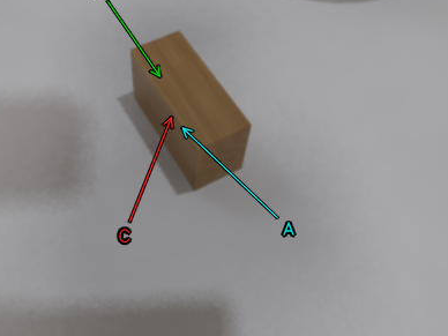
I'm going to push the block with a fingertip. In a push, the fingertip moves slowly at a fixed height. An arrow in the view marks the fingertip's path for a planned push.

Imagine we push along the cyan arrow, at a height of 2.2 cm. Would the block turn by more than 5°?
Yes
